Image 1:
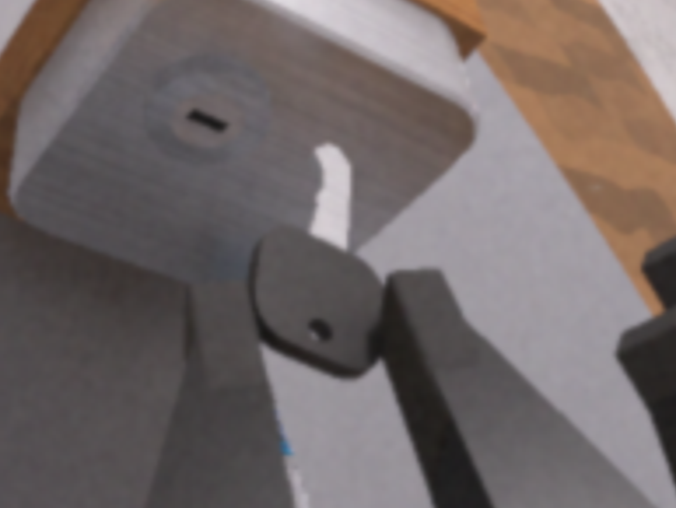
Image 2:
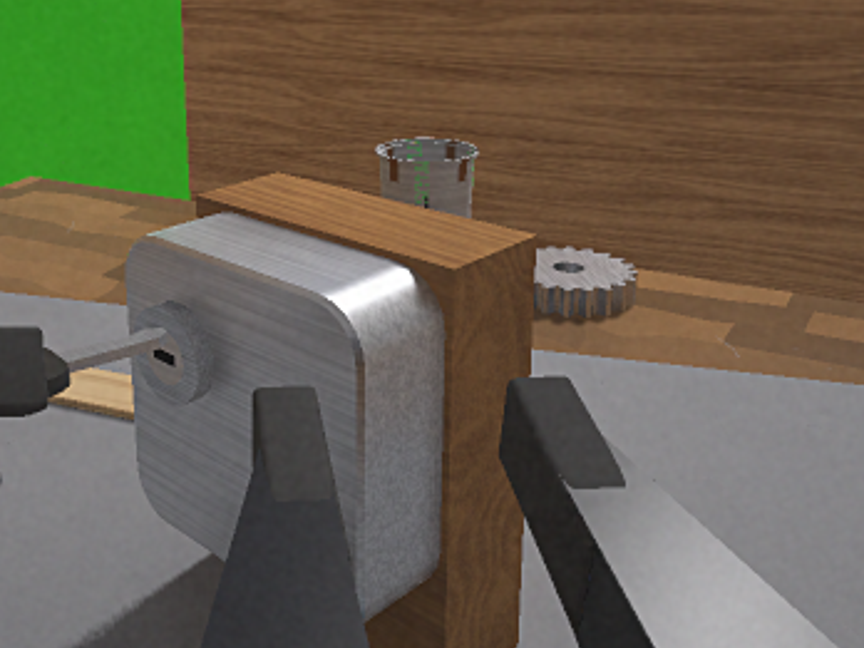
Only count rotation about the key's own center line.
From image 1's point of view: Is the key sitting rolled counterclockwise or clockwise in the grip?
clockwise
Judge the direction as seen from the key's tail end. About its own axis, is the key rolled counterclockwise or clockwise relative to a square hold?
clockwise
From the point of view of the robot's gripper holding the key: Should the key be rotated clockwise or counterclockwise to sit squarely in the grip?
counterclockwise
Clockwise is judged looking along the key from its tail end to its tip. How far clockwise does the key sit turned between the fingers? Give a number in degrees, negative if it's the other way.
+25
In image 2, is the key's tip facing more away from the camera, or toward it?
away
